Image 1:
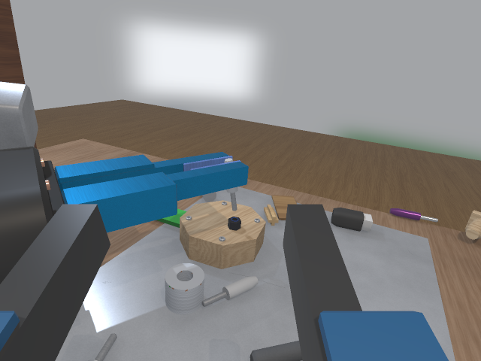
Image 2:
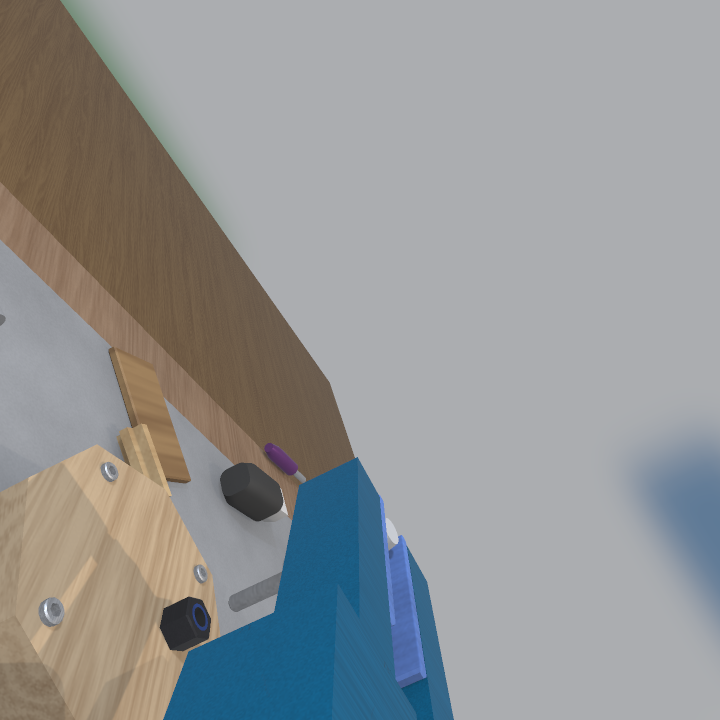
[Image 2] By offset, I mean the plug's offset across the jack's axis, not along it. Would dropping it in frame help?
No

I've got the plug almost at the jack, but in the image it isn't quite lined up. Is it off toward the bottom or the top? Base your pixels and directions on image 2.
bottom

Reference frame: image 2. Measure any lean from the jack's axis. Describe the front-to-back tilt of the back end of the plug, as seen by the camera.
Leaning toward the camera

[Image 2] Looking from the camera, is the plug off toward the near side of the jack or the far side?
Near side

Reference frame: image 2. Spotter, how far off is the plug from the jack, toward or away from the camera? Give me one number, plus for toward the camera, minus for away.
+0.8 mm
